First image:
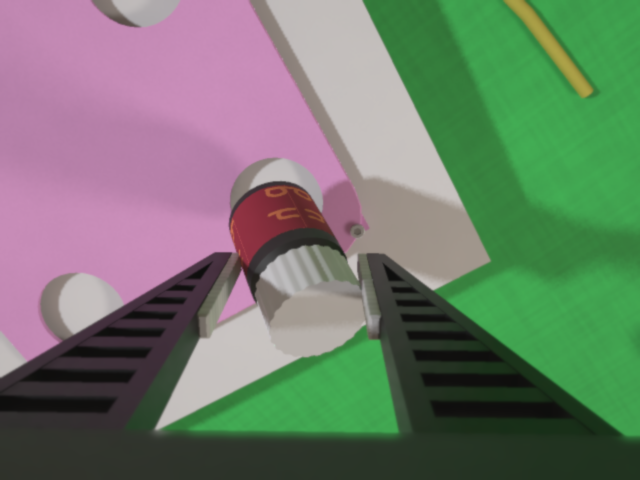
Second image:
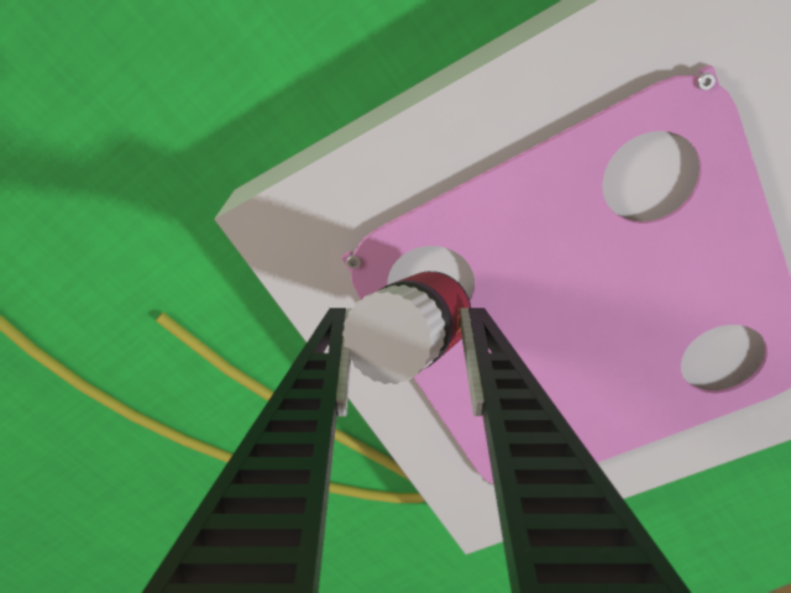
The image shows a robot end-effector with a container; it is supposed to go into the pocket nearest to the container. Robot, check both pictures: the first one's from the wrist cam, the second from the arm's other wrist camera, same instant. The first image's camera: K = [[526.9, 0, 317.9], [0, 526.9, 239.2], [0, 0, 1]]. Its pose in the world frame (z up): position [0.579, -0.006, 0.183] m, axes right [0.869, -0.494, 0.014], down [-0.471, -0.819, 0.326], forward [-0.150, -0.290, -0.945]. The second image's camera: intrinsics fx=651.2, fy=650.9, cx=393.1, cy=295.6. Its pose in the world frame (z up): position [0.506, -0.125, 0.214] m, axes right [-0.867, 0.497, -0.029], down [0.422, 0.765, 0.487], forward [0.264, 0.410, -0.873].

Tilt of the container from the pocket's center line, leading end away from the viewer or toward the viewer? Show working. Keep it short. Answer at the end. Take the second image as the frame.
Leading end at (434, 309)
30 mm back along its center line: (400, 329)
If it were straight, that would be at (436, 368)
The difference has a component of 33.0 px toward the viewer
At about 3.23 px/mm, that's 33.0 / 3.23 = 10.2 mm
Its rear end leans asin(10.2 / 30) = 20° that way, so its leading end points away from the viewer
=> Away

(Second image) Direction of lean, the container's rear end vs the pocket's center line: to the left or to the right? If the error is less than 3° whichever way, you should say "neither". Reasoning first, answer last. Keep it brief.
Leading end at (434, 309)
30 mm back along its center line: (400, 329)
If it were straight, that would be at (436, 368)
The difference has a component of 34.0 px to the left
At about 3.88 px/mm, that's 34.0 / 3.88 = 8.8 mm
Its rear end leans asin(8.8 / 30) = 17° that way, so its leading end points to the right
=> Left

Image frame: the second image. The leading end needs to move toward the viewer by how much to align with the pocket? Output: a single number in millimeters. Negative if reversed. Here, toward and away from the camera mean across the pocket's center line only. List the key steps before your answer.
The second image: leading end at (434, 309), pocket at (431, 285)
The first image: leading end at (270, 215), pocket at (276, 204)
Let g be the gap along the axis, d the offset away from the second image's camera, and s the offset to the right in the second image
s ≈ 0.6 mm
In the second image it looks 7.3 mm out along the axis: 0.47 g + 0.88 d = 7.3
In the first image it looks 3.3 mm out along the axis: 0.27 g - 0.92 d + 0.3 s = 3.3
Solving: g = 14.1 mm, d = 0.8 mm
=> 0.8

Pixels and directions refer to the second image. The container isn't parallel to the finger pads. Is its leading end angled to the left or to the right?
Right
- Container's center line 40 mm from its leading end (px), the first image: (319, 318)
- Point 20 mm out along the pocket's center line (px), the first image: (271, 223)
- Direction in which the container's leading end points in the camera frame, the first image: [-0.33, -0.59, 0.74]
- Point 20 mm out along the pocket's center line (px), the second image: (432, 317)
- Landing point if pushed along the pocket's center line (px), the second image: (432, 287)
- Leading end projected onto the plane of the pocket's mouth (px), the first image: (274, 201)

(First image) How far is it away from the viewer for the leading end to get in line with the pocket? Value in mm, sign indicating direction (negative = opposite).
0.5
